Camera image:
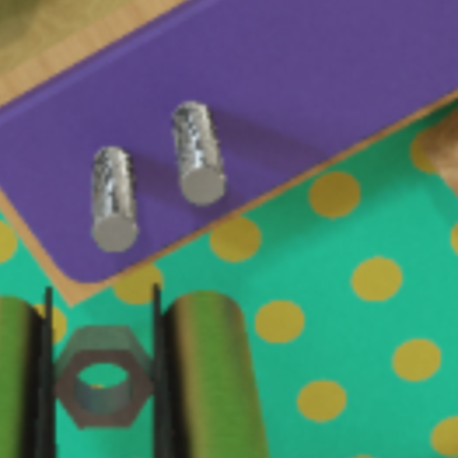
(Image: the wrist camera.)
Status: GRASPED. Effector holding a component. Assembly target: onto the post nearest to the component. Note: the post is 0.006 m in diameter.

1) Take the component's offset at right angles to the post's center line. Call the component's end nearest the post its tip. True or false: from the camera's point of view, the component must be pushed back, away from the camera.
True
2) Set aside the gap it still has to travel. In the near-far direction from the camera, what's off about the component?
It's too near the camera.
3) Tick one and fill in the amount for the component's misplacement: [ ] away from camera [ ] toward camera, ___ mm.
Toward camera, 1.7 mm
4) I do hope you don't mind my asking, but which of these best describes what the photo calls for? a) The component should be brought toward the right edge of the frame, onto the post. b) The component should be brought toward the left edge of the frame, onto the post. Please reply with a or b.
a
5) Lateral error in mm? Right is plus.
-1.7 mm
